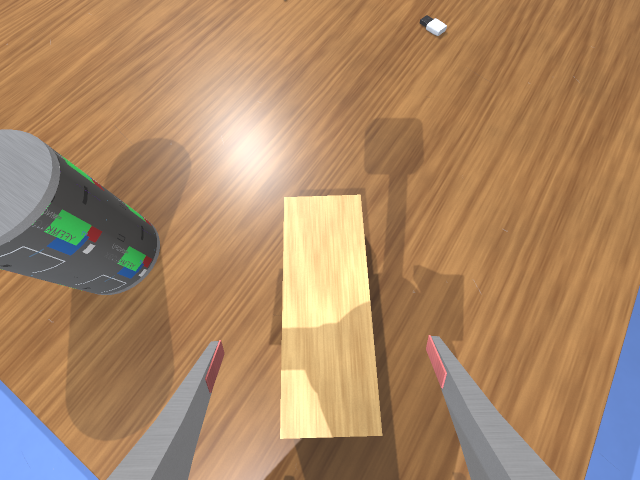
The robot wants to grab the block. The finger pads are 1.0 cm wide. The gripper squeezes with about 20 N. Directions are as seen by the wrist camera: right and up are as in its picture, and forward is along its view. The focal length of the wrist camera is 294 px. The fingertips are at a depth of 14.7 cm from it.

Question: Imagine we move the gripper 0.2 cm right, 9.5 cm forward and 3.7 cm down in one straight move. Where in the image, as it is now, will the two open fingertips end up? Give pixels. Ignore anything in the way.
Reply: (263, 349) and (386, 346)

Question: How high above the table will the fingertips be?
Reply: -1.7 cm

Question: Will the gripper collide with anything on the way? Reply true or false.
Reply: true
